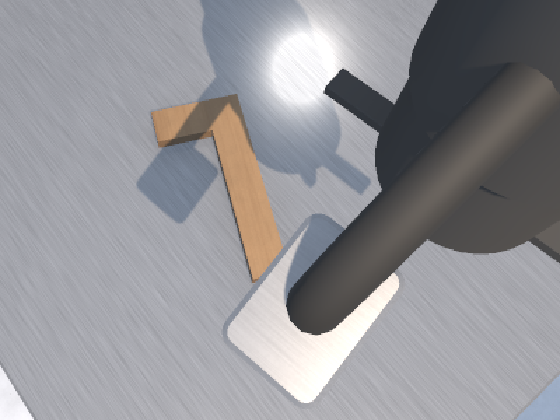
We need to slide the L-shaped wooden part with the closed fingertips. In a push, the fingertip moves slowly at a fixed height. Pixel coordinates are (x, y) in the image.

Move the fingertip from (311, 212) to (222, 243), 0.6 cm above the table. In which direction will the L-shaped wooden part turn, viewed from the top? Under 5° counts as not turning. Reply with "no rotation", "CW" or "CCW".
CW
